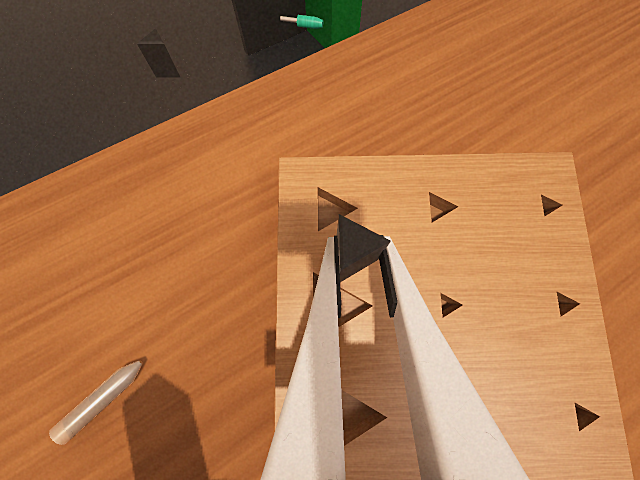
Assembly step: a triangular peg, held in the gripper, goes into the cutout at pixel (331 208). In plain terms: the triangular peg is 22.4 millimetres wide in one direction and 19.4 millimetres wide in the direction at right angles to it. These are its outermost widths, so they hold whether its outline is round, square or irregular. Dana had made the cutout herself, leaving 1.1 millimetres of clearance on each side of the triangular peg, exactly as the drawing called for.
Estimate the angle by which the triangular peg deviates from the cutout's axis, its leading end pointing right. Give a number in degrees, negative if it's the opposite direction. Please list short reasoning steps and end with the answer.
Leading end at (350, 260)
30 mm back along its center line: (356, 242)
If it were straight, that would be at (356, 250)
The difference has a component of 0.0 px left
At about 2.63 px/mm, that's 0.0 / 2.63 = 0.0 mm
Its rear end leans asin(0.0 / 30) = 0° that way
Answer: 0
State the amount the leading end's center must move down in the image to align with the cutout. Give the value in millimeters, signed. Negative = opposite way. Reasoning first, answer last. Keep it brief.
Leading end at (350, 260), cutout at (331, 208)
Gap along the axis ≈ 20.5 mm
Pushed straight in, it lands at (347, 266)
Its miss has a component of 57.4 px down in the image
Scale that way ≈ 1.78 px/mm
Offset = 57.4 / 1.78 = 32.2 mm
Answer: -32.2
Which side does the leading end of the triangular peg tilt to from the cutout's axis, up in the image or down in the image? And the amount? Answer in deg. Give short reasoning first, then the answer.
Leading end at (350, 260)
30 mm back along its center line: (356, 242)
If it were straight, that would be at (356, 250)
The difference has a component of 7.4 px up in the image
At about 2.59 px/mm, that's 7.4 / 2.59 = 2.9 mm
Its rear end leans asin(2.9 / 30) = 6° that way, so its leading end points down in the image
Answer: down, 6 degrees
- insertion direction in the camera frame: [0.02, 0.20, 0.98]
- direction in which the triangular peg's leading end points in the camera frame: [0.02, 0.29, 0.96]
